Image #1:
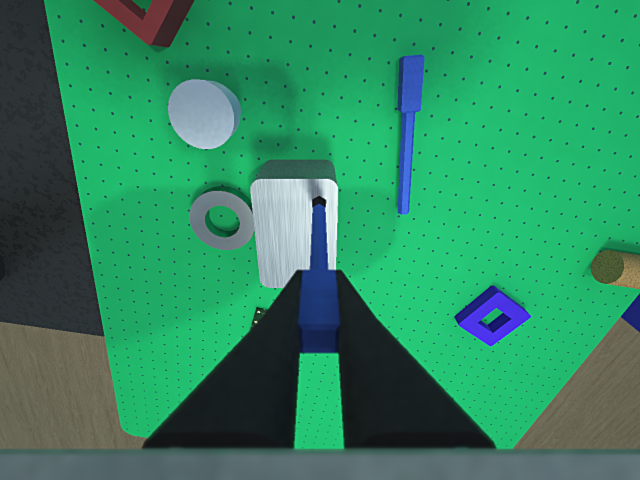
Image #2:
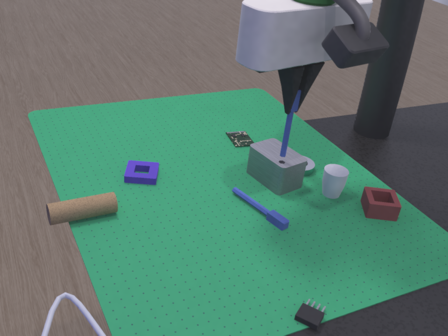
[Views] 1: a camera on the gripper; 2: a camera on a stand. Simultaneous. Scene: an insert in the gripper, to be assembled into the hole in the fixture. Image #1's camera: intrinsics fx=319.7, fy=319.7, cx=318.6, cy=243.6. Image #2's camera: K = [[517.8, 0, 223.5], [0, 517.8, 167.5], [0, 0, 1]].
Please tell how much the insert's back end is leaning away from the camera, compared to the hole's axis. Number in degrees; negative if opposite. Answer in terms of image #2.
0
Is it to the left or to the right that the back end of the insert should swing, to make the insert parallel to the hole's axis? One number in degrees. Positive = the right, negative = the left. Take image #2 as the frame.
0
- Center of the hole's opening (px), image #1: (319, 203)
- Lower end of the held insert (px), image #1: (319, 210)
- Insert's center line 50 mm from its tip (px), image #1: (319, 265)
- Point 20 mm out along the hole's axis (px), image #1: (319, 219)
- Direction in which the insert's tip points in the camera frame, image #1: [0.00, -0.47, 0.88]
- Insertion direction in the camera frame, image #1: [0.00, -0.47, 0.88]
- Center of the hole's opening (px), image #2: (281, 162)
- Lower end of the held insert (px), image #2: (282, 155)
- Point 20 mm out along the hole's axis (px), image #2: (284, 147)
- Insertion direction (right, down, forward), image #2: [-0.10, 0.85, 0.51]
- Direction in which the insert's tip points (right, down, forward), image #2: [-0.10, 0.85, 0.51]
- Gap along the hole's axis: 8 mm
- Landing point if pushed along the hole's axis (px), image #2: (281, 161)
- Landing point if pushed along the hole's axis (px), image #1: (319, 204)
